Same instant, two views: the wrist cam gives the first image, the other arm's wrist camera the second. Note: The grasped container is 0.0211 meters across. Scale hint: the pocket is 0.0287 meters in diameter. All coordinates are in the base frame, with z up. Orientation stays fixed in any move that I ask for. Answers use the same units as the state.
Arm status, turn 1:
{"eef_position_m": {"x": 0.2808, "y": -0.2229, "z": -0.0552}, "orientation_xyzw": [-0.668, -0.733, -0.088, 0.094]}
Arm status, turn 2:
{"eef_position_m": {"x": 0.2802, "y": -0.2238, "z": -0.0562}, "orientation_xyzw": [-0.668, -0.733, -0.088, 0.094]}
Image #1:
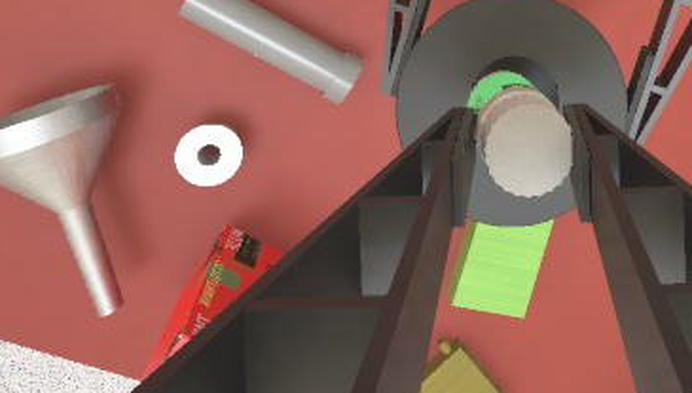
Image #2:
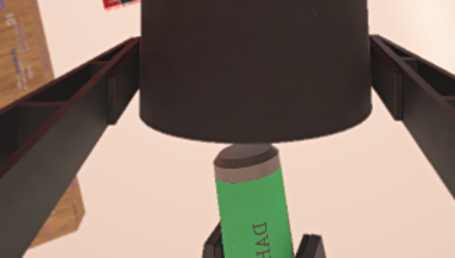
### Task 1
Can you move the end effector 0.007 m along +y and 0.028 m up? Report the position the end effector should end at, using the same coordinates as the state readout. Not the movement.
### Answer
{"x": 0.2802, "y": -0.2168, "z": -0.0282}
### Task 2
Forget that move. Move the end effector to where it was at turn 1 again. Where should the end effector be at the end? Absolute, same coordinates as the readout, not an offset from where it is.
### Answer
{"x": 0.2808, "y": -0.2229, "z": -0.0552}
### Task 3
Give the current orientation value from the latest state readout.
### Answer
[-0.668, -0.733, -0.088, 0.094]
